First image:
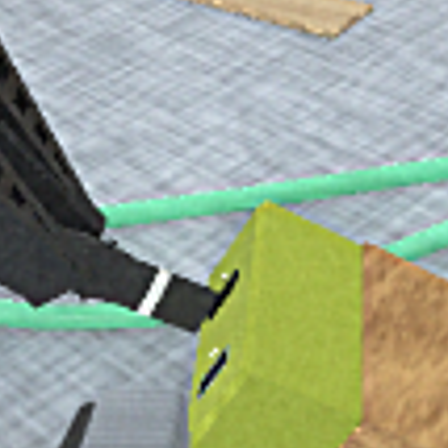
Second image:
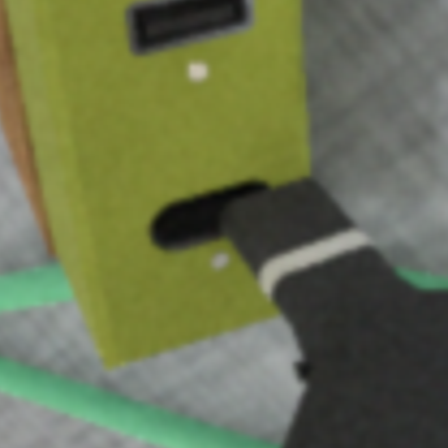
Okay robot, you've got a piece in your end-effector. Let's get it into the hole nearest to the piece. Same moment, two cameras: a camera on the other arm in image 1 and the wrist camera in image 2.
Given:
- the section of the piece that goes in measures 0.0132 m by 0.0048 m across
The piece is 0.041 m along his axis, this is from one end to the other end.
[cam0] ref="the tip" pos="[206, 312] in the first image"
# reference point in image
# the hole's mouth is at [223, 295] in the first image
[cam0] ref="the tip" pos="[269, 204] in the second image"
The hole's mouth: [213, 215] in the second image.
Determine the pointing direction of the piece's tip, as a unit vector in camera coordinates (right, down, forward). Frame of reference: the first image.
[0.87, 0.37, 0.32]
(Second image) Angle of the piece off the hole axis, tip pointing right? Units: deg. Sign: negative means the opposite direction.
-3
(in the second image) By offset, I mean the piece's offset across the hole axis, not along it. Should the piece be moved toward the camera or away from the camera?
toward the camera
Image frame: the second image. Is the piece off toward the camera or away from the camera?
away from the camera
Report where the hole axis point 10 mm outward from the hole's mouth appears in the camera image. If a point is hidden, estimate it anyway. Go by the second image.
[244, 266]
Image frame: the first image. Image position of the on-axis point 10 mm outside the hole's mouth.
[183, 278]
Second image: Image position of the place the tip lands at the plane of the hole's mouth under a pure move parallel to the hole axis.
[267, 200]
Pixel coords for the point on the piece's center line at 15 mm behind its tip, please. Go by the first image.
[145, 289]
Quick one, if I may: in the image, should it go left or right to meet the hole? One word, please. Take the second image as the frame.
left
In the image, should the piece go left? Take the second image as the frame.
Yes
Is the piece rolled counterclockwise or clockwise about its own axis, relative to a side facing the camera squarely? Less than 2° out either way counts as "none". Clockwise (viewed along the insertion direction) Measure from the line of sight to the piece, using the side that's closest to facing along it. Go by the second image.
Clockwise
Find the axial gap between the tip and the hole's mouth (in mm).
0.9
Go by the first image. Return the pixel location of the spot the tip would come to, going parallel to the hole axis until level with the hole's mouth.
[209, 314]
